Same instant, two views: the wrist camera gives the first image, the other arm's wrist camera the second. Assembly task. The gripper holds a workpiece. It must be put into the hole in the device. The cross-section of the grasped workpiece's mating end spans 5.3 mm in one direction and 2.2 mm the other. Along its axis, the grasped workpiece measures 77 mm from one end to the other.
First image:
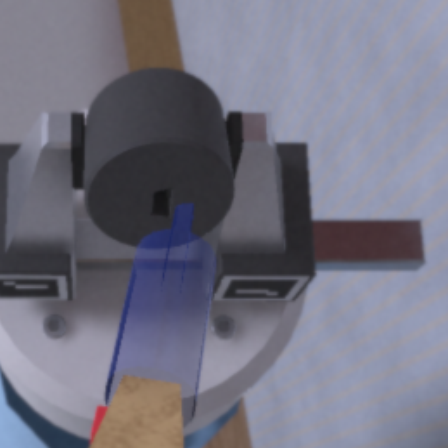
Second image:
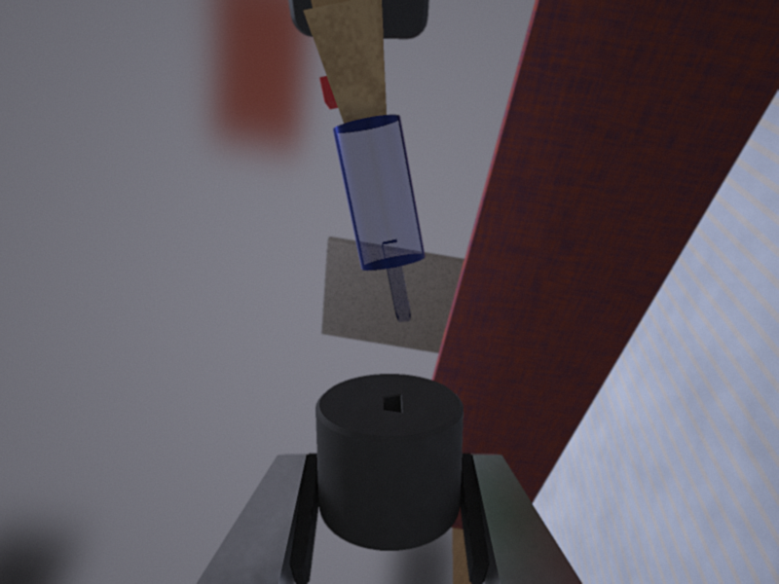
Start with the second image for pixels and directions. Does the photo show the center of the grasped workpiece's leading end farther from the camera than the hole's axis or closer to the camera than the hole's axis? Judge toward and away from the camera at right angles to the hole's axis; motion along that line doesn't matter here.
Farther
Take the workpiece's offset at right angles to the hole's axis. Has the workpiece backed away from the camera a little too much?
Yes
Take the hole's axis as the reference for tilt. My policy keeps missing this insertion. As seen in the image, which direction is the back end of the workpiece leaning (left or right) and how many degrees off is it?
Left, 11 degrees
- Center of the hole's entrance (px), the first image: (161, 203)
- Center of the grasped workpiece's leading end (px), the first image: (184, 214)
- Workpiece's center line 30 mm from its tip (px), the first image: (148, 410)
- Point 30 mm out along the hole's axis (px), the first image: (173, 378)
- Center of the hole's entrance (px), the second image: (392, 402)
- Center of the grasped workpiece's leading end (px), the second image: (404, 318)
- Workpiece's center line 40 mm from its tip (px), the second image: (350, 39)
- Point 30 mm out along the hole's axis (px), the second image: (392, 186)
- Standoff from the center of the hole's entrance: 10.2 mm
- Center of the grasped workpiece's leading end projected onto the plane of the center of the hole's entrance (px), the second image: (403, 381)
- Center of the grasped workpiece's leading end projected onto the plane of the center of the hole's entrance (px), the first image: (179, 161)
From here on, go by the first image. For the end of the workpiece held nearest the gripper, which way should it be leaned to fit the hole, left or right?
right
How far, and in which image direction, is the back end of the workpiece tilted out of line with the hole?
11° to the left
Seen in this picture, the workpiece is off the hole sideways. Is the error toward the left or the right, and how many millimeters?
Toward the right, 2.9 mm
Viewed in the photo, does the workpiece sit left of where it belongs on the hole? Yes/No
No
